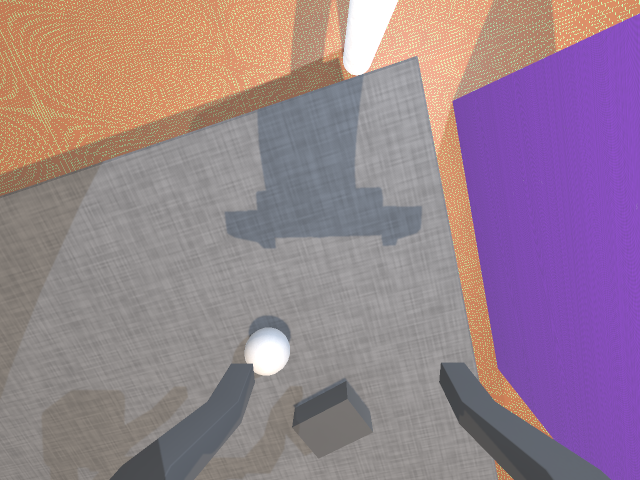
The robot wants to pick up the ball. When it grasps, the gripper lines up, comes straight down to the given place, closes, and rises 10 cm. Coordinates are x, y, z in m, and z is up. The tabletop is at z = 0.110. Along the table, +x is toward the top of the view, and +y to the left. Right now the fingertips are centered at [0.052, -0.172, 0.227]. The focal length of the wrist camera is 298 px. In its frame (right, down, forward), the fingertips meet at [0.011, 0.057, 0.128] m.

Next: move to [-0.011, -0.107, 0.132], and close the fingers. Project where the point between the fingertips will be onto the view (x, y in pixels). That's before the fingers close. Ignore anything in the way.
[257, 354]

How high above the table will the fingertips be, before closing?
0.022 m

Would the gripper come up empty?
No

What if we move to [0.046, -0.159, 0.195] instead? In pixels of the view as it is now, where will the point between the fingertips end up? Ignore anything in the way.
[319, 340]

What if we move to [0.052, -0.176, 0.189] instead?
[349, 324]

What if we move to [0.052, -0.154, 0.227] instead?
[304, 371]

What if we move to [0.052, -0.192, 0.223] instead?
[389, 367]
